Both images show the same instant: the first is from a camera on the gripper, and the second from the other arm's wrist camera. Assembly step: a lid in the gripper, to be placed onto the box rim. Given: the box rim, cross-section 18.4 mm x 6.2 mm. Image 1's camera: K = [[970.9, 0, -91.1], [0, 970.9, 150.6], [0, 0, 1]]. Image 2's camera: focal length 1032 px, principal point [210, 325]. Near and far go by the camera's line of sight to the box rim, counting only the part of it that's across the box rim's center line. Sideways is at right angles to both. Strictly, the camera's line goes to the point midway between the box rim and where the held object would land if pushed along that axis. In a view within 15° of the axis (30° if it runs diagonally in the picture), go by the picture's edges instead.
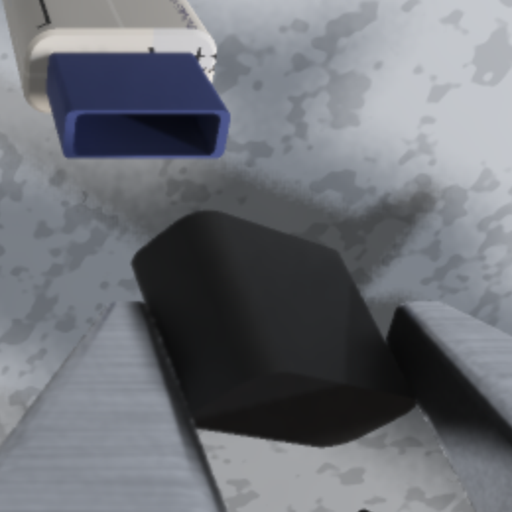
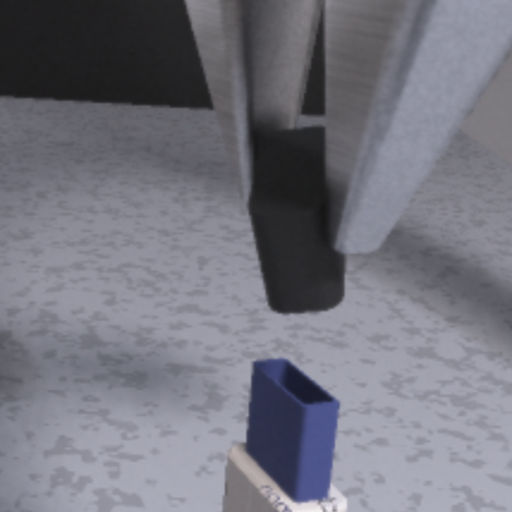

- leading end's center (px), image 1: [237, 258]
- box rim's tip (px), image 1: [145, 135]
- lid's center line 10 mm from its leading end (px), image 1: [278, 351]
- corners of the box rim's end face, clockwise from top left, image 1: [66, 110], [232, 110], [223, 158], [62, 158]
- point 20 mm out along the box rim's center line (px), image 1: [190, 238]
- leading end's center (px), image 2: [309, 265]
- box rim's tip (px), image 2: [294, 381]
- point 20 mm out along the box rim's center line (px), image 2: [307, 256]
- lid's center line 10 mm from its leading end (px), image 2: [298, 205]
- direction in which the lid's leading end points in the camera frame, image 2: [0.20, 0.78, 0.59]
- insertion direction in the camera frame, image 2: [-0.07, 0.94, 0.34]
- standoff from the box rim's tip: 20.1 mm
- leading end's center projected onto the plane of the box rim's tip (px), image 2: [296, 395]
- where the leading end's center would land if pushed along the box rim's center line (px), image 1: [185, 152]
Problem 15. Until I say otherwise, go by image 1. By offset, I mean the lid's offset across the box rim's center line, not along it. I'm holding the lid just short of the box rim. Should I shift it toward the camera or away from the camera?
I should shift it toward the camera.
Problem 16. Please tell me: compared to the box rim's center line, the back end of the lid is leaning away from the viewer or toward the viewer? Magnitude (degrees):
22.4 degrees away
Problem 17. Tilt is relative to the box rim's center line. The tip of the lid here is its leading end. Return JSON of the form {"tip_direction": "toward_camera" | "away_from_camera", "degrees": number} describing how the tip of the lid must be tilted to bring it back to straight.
{"tip_direction": "away_from_camera", "degrees": 22.4}
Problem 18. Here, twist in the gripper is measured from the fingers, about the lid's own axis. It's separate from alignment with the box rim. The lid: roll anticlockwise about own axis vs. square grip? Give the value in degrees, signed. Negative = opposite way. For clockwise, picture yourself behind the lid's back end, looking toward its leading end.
-33.6
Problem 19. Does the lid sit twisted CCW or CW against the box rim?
It sits twisted 32.0° CW.
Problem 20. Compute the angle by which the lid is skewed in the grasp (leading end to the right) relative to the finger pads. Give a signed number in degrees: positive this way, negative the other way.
-9.0
